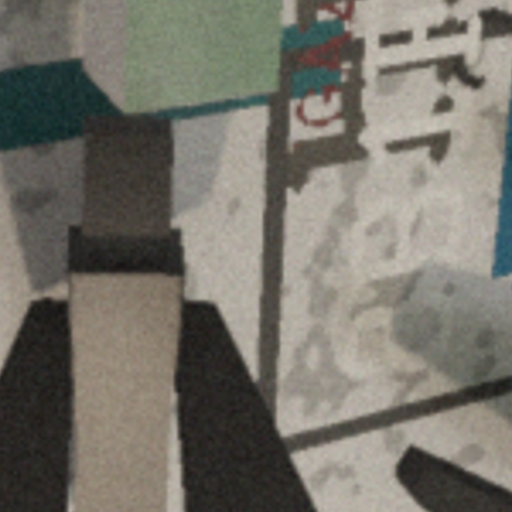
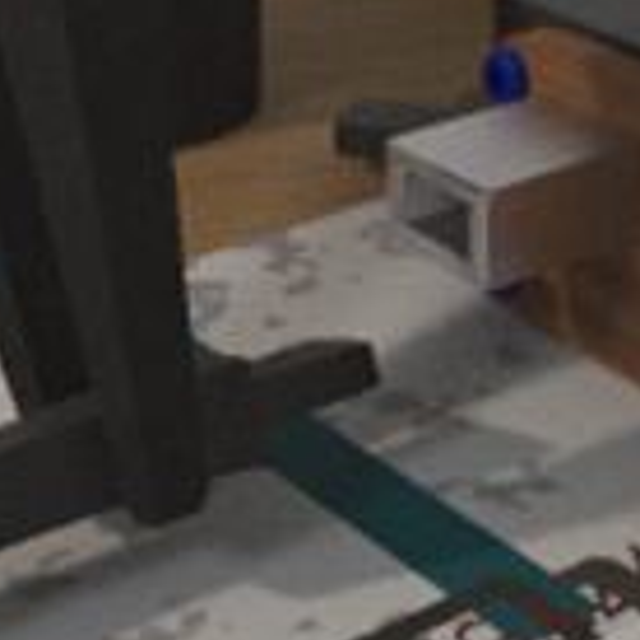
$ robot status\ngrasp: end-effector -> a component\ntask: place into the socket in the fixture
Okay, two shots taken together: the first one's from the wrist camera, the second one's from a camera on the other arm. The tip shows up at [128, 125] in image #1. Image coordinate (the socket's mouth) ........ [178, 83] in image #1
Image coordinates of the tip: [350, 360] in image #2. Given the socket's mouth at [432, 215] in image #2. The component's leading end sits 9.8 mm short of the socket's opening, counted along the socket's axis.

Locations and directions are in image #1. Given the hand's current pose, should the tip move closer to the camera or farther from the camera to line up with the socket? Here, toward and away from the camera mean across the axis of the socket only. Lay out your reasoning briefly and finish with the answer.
Image #1: tip at [128, 125], socket at [178, 83]
Image #2: tip at [350, 360], socket at [432, 215]
Let g be the gap along the axis, d the offset away from image #1's camera, and s the offset to the right in image #1
s ≈ -4.7 mm
In image #1 it looks 4.5 mm out along the axis: 0.91 g - 0.41 d - 0.01 s = 4.5
In image #2 it looks 10.5 mm across the axis (down is positive): 0.99 d + 0.12 s = 10.5
Solving: g = 9.9 mm, d = 11.2 mm
=> Closer

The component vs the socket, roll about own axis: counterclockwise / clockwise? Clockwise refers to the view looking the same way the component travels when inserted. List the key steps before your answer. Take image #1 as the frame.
Across its tip, its midline runs from [86, 125] to [170, 126]
Matched to the socket, that would run from [88, 131] to [167, 119]
So it's rolled about 21° counterclockwise
=> Counterclockwise

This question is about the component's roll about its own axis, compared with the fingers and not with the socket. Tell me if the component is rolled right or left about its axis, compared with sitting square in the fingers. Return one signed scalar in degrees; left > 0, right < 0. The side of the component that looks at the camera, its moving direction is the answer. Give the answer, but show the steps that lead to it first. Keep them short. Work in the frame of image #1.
Across its tip, its midline runs from [86, 125] to [170, 126]
Square in the fingers, that would run from [86, 125] to [170, 126]
So it's rolled about 0°
=> 0

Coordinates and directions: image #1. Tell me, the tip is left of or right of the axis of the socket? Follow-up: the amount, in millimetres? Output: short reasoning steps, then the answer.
Tip at [128, 125], socket at [178, 83]
Gap along the axis ≈ 9.8 mm
Pushed straight in, it lands at [130, 35]
Its miss has a component of 49.5 px left
Scale that way ≈ 10.61 px/mm
Offset = 49.5 / 10.61 = 4.7 mm
=> Left, 4.7 mm
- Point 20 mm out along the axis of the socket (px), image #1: [172, 276]
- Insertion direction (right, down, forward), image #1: [0.01, -0.95, -0.32]
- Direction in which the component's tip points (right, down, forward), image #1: [0.01, -0.95, -0.32]
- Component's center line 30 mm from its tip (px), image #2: [72, 460]
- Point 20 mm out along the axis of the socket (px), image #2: [257, 272]
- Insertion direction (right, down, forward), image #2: [0.82, -0.24, 0.52]
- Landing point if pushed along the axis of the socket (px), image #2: [431, 331]
